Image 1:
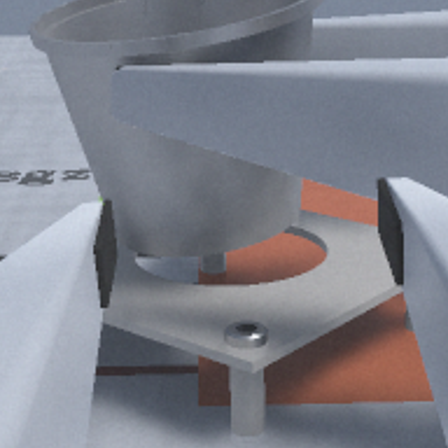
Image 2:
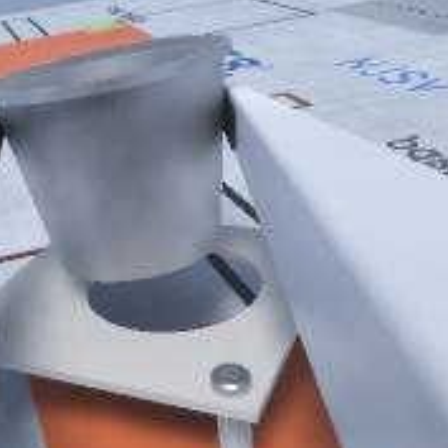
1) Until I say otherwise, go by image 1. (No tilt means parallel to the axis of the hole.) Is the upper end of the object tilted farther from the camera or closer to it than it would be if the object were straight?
closer
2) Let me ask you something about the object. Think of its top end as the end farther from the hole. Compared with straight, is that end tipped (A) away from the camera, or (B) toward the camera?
B
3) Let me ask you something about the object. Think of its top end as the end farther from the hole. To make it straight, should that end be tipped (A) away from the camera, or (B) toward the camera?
A
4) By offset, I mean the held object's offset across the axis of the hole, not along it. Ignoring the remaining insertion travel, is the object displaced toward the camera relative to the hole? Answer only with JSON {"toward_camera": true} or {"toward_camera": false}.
{"toward_camera": true}
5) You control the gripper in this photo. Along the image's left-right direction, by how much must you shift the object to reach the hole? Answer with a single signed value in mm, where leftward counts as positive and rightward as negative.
-3.8 mm
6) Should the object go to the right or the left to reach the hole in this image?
The right
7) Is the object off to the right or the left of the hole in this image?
The left
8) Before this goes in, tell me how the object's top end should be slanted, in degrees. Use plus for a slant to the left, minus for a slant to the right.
-6.6°
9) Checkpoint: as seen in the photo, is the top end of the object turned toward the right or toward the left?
left
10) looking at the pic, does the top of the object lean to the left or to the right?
left
